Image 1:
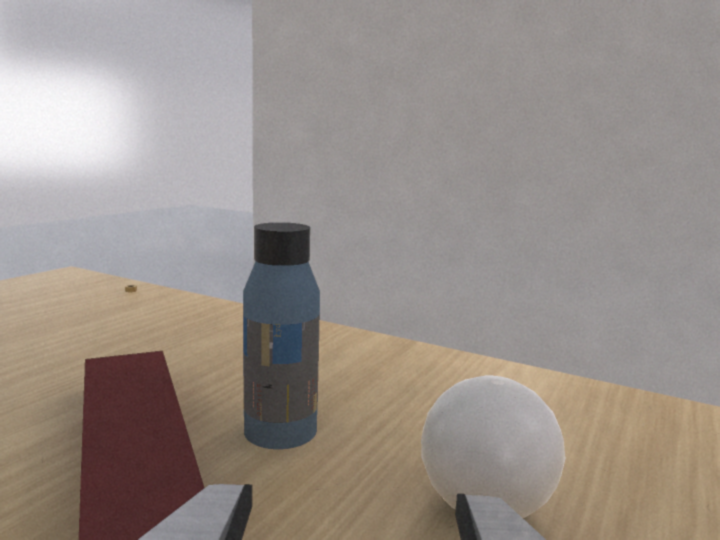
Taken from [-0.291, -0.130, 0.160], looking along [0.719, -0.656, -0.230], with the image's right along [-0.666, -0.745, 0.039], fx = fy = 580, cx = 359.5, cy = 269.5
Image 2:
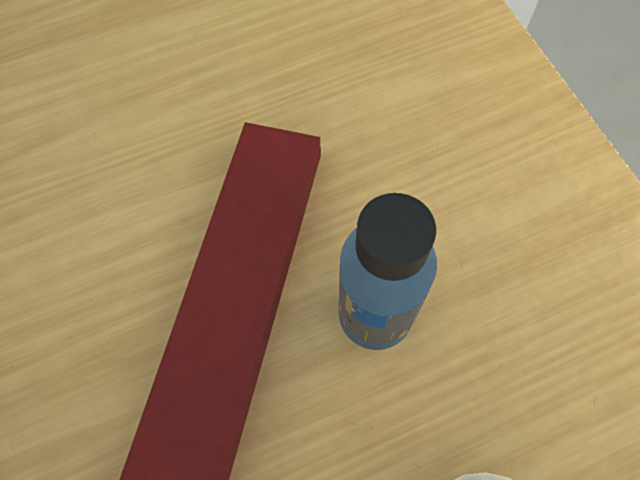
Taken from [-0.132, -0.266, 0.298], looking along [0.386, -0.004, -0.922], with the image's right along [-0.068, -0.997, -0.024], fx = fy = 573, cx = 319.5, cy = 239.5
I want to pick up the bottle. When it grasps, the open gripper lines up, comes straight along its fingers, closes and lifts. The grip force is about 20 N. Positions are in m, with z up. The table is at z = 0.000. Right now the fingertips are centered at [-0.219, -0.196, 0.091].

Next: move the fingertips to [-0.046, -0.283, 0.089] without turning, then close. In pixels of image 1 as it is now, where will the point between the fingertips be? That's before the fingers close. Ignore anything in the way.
[256, 271]

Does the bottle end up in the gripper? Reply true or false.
false
